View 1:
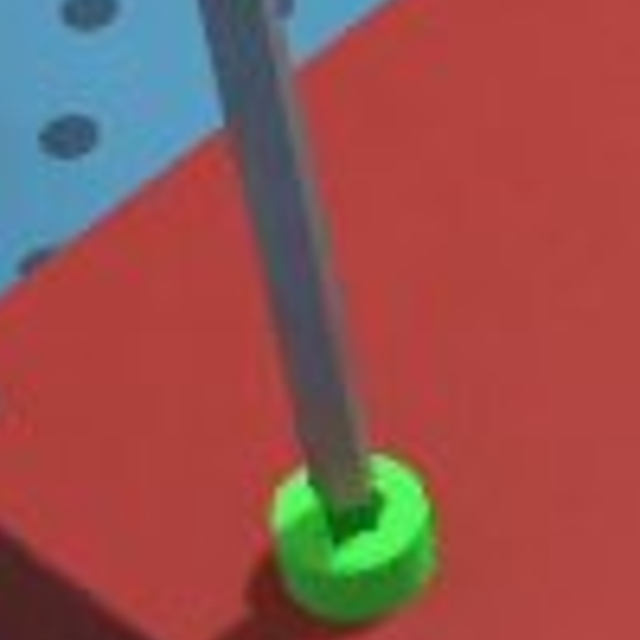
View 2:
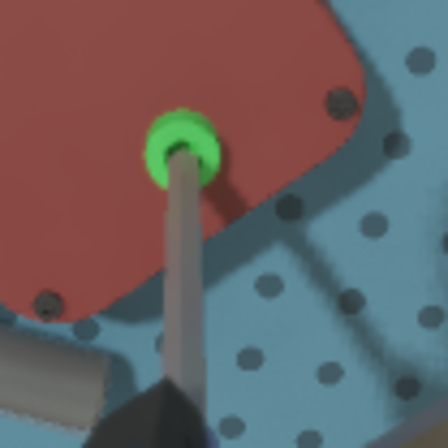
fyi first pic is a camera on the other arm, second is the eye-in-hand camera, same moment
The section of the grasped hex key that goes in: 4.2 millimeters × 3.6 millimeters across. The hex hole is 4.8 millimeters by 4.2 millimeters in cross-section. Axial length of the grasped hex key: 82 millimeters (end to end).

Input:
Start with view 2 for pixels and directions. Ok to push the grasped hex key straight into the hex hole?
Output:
Yes. It's lined up and straight, so push it straight in.
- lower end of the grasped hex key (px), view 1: [344, 487]
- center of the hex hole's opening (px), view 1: [346, 508]
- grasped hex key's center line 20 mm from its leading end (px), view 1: [296, 267]
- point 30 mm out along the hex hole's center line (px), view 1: [274, 169]
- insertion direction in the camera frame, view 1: [0.01, 0.60, 0.80]
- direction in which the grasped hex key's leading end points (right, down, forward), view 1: [0.02, 0.60, 0.80]
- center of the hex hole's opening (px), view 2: [182, 158]
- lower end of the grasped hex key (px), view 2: [184, 163]
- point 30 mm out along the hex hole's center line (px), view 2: [180, 258]
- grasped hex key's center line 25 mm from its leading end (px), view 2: [184, 246]
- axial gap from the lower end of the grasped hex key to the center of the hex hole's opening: 2 mm
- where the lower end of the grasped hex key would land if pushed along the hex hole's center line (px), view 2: [184, 157]
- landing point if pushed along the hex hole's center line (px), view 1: [349, 510]
